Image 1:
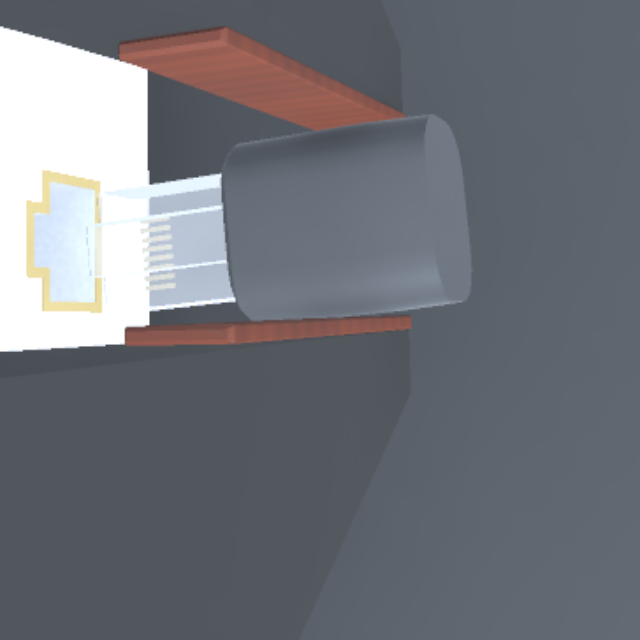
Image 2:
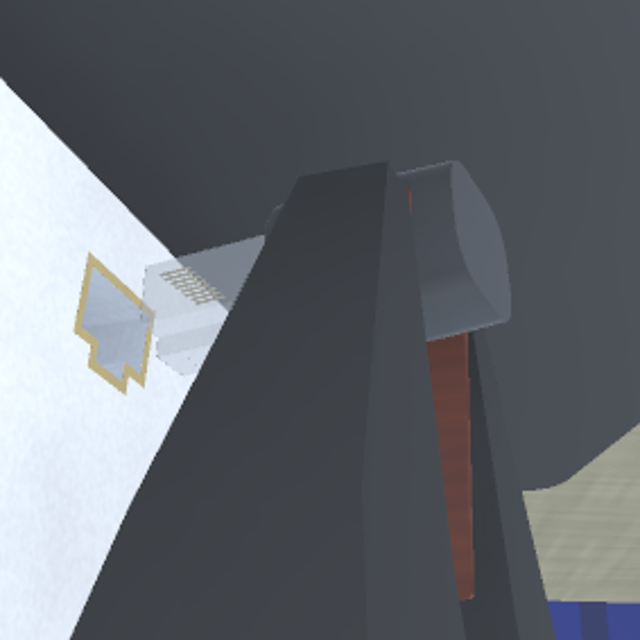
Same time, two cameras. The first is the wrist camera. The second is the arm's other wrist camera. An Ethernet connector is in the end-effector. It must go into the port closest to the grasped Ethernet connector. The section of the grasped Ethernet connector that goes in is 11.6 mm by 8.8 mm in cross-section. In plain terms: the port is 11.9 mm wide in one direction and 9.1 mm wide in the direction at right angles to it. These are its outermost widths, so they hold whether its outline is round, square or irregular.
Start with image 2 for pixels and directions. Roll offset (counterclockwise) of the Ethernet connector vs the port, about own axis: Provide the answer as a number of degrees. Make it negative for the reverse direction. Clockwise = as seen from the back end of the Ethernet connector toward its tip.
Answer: 1

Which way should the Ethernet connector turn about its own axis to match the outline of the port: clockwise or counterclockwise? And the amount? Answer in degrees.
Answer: 1 deg clockwise

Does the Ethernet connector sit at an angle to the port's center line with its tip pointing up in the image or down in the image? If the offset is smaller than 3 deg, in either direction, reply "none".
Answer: down

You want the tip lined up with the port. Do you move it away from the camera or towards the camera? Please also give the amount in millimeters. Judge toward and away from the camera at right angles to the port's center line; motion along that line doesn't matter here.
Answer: 1.2 mm towards

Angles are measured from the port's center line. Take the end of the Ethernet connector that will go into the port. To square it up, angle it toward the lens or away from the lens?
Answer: Toward the lens

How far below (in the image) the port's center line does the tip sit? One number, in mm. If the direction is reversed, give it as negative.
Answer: 0.6

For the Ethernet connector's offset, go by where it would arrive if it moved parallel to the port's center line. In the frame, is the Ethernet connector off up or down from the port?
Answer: down
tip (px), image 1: (120, 254)
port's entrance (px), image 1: (73, 243)
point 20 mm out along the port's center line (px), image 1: (245, 233)
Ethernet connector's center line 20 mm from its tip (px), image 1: (303, 229)
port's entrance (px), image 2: (116, 321)
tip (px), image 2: (172, 318)
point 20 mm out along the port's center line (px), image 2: (294, 293)
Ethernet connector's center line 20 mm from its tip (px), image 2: (347, 275)
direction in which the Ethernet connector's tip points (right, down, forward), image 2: [-0.93, 0.26, 0.27]
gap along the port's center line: 5.7 mm
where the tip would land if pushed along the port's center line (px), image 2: (123, 326)
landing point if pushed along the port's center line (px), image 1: (73, 256)
